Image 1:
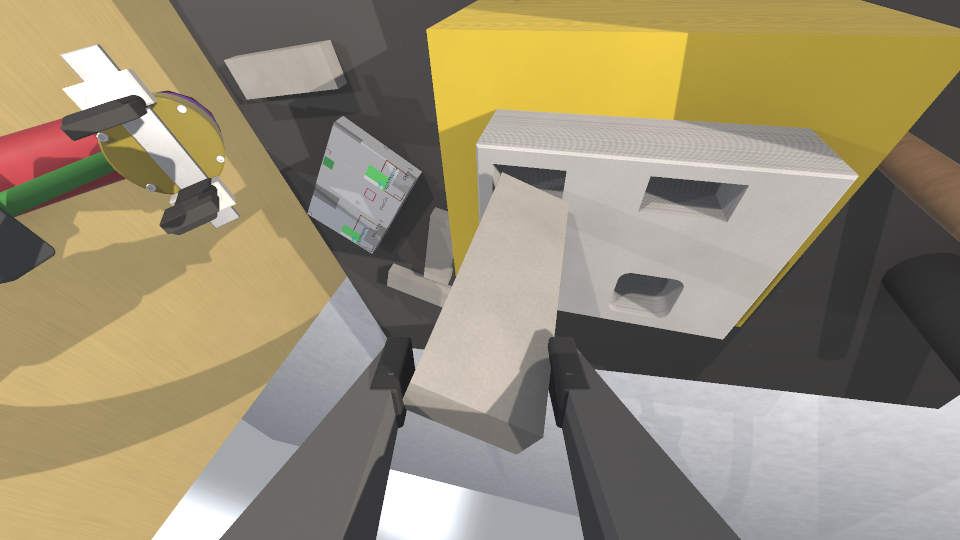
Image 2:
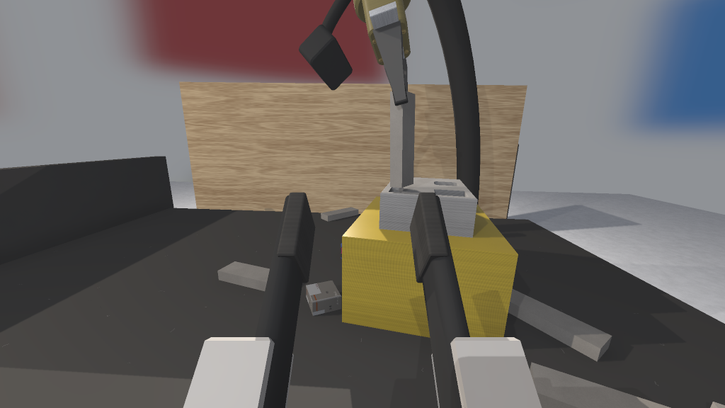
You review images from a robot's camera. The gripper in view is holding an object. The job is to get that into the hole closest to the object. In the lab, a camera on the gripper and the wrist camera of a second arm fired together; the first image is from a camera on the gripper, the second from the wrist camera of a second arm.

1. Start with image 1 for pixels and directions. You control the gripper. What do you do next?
Tilt the object's rear end 3° farther from the camera, pivoting on its tip. Turn it 21° counterclockwise, as seen from its rear end. Shift the object 0.26 cm left and 0.54 cm closer to the camera. Then push it straight in.
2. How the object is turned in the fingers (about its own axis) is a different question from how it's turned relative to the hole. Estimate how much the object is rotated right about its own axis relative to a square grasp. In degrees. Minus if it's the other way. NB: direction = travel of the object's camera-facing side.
20
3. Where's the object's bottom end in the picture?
(528, 201)
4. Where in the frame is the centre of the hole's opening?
(527, 182)
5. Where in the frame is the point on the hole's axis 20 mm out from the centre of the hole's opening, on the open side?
(519, 209)
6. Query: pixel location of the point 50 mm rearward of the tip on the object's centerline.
(506, 280)
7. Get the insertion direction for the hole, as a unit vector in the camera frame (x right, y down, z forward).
[0.25, -0.69, 0.68]
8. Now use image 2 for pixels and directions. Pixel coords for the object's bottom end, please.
(402, 185)
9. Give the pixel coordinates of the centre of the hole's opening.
(396, 189)
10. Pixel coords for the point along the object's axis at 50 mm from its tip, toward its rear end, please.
(402, 139)
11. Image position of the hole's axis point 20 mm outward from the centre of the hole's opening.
(397, 171)
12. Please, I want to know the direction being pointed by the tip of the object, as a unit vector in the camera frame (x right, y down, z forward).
[0.02, 0.97, 0.22]
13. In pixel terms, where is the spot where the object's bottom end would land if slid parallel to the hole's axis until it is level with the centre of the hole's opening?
(401, 189)
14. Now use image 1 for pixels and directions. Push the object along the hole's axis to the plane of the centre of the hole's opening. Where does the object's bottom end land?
(530, 194)
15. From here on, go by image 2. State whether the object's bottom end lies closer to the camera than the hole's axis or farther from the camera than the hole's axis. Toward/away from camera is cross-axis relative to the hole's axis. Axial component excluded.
Farther
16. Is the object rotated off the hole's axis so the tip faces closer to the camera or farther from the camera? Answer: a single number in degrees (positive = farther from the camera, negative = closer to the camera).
-1
